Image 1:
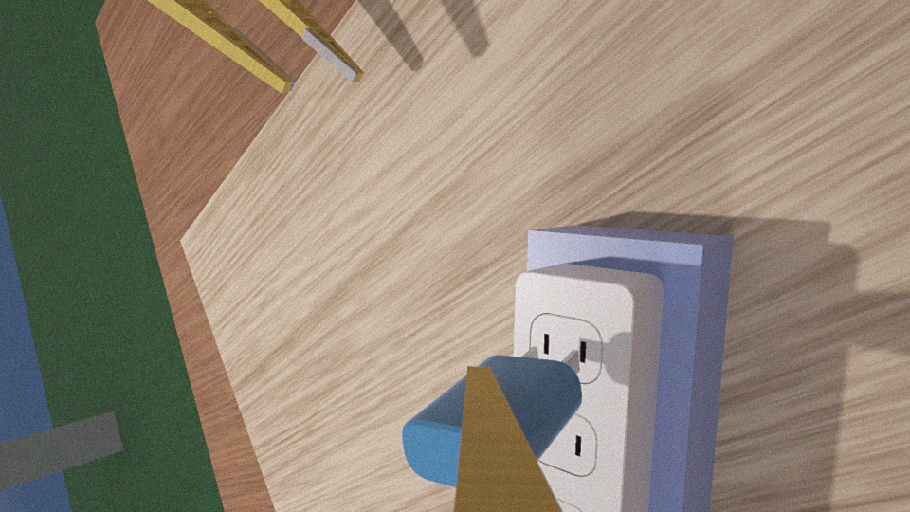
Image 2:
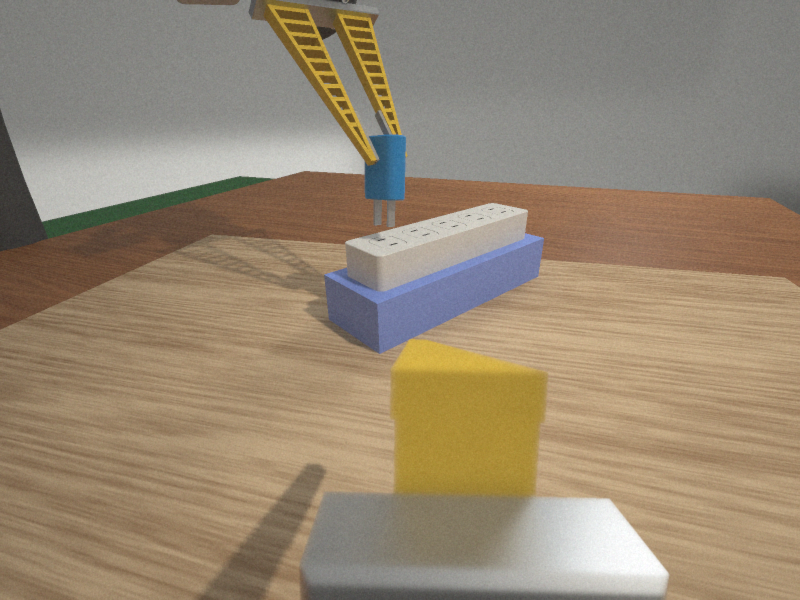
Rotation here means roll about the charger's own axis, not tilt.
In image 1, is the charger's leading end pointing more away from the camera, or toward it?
away
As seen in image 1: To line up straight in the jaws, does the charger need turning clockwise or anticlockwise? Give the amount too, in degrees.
clockwise, 6 degrees
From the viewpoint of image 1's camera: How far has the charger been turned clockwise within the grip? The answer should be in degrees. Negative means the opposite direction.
-6
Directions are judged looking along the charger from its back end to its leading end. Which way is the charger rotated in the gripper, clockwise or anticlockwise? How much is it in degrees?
anticlockwise, 6 degrees
